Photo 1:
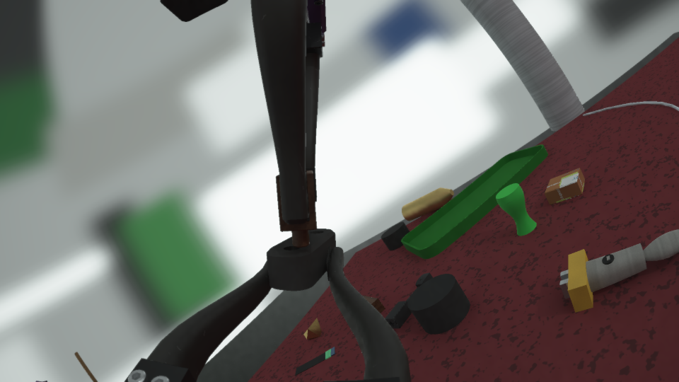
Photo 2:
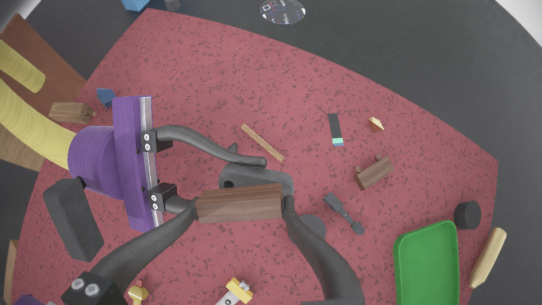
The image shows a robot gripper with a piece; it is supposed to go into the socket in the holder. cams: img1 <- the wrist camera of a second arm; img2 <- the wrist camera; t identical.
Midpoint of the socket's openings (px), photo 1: [305, 239]
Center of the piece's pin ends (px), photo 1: [302, 235]
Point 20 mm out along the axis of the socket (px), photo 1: [303, 196]
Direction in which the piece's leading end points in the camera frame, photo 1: [0.06, 0.99, 0.09]
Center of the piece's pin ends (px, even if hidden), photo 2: [244, 191]
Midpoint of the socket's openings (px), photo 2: [252, 190]
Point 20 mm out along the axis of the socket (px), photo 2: [249, 204]
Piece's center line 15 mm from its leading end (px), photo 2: [241, 201]
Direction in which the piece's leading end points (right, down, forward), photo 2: [0.05, -0.27, 0.96]
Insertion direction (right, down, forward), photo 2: [0.01, -0.28, 0.96]
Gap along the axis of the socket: 2.8 mm
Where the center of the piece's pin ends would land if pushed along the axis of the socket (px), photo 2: [245, 189]
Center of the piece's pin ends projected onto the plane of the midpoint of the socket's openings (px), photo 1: [302, 241]
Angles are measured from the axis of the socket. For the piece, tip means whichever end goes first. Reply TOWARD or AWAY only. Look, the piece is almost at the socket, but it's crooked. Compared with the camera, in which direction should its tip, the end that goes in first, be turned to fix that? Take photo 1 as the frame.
TOWARD
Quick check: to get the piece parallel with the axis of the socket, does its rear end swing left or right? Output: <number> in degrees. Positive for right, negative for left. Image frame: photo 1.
1
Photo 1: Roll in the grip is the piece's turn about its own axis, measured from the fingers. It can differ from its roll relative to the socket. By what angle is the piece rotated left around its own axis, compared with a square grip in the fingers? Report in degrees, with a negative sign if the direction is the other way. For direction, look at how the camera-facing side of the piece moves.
-4
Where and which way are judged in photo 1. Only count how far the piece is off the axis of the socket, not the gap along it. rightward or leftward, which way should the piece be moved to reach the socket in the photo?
rightward
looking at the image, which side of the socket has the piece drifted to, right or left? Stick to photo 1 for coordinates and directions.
left
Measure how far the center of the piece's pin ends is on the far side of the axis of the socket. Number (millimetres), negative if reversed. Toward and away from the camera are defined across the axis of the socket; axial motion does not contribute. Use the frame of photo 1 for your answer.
-4.6
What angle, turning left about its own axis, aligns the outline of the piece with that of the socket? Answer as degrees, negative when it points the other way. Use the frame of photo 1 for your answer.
19
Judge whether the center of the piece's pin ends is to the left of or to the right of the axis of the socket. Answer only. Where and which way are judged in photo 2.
Left
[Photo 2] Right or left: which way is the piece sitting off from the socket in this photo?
left
